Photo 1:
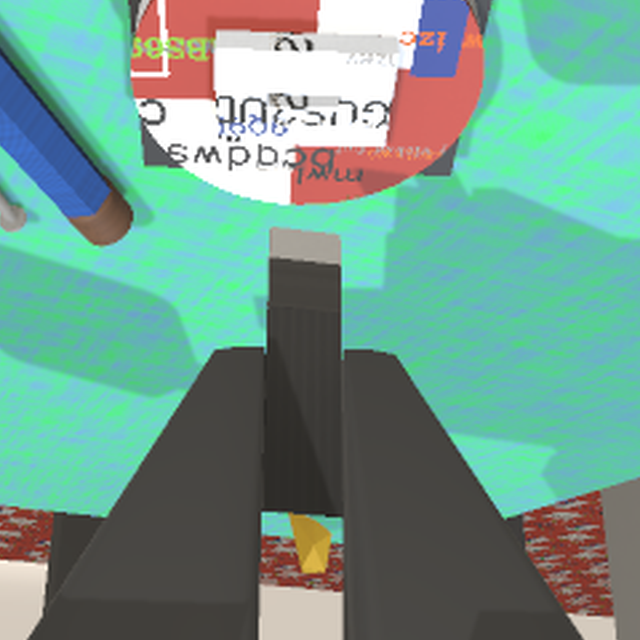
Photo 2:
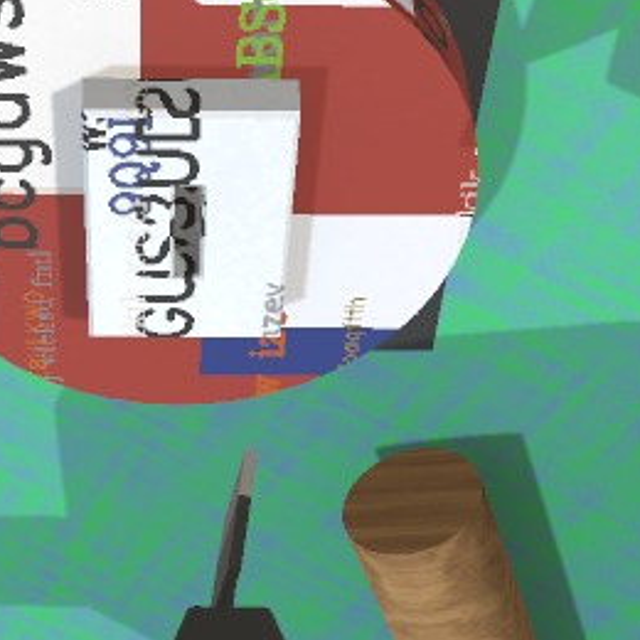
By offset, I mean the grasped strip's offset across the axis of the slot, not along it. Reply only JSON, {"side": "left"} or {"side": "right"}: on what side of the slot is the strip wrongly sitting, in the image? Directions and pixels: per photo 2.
{"side": "right"}

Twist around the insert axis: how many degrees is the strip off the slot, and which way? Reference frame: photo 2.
8°, clockwise

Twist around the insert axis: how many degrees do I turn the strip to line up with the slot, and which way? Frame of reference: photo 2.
8°, counterclockwise

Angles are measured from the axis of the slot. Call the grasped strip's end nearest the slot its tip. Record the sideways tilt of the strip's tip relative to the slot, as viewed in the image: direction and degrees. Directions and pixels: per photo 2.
Right, 8°

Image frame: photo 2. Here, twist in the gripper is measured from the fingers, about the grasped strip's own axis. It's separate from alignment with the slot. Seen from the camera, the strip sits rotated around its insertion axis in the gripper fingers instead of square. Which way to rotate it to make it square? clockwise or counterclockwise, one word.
counterclockwise
